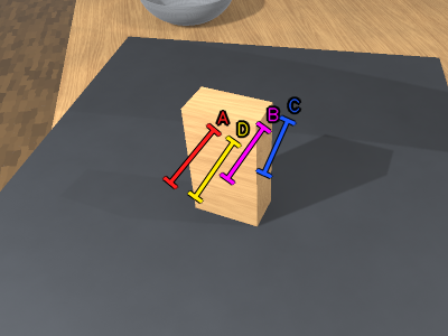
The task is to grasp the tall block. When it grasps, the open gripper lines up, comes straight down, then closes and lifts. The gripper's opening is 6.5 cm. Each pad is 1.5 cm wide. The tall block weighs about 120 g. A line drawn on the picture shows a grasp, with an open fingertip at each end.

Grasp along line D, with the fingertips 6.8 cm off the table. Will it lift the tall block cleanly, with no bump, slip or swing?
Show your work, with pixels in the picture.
Open fingertips: (195, 197) and (233, 141)
Way in: a finger hits the tall block at (226, 97).
Answer: No.
